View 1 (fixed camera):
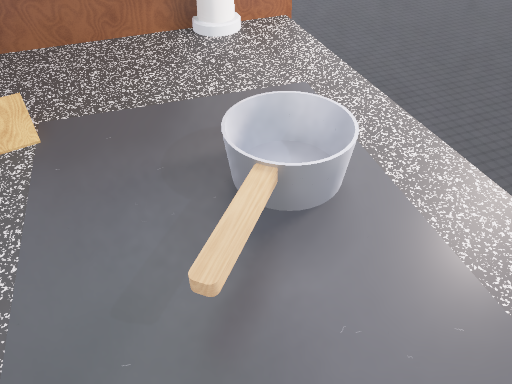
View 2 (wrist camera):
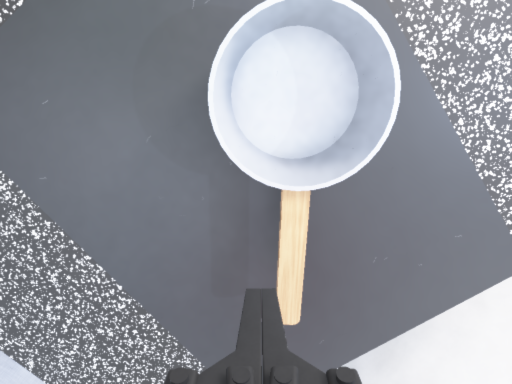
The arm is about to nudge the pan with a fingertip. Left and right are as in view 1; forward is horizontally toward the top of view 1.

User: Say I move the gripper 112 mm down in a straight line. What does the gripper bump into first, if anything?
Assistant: Nothing
